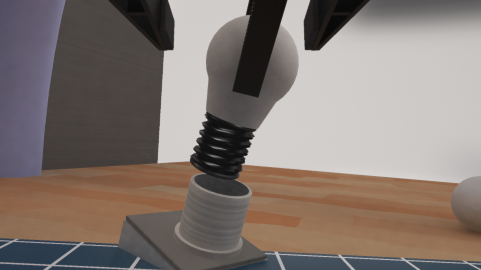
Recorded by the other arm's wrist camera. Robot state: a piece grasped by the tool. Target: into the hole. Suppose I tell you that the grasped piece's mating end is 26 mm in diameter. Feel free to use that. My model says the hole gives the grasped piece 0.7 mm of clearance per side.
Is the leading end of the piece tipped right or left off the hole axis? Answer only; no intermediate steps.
left
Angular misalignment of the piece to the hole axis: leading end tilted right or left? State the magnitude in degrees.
left, 6 degrees
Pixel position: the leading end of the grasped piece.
(214, 169)
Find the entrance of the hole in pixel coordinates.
(221, 184)
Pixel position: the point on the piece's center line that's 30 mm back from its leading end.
(235, 110)
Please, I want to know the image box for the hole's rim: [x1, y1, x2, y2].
[194, 173, 249, 196]
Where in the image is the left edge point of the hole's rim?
(194, 177)
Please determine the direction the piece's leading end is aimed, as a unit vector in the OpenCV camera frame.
[-0.33, 0.92, 0.18]
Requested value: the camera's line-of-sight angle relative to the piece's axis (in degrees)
74 degrees
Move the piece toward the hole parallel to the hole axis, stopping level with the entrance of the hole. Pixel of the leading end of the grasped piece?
(211, 182)
